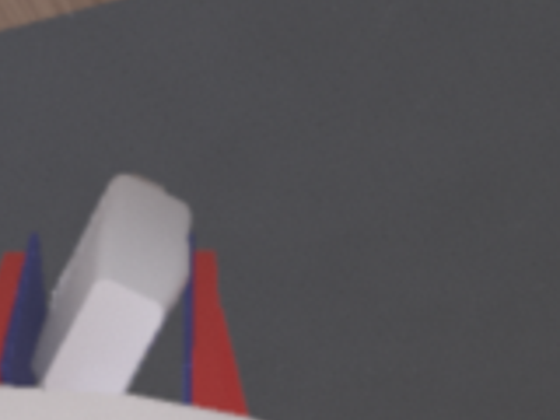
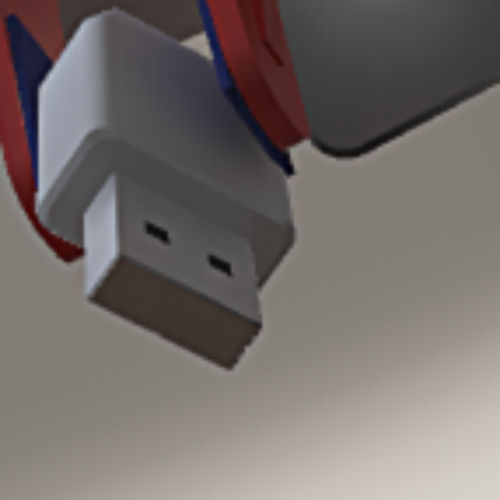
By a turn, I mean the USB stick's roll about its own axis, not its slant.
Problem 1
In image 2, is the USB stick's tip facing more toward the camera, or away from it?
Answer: toward
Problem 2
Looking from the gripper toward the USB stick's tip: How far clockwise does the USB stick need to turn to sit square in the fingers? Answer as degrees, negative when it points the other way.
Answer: -28
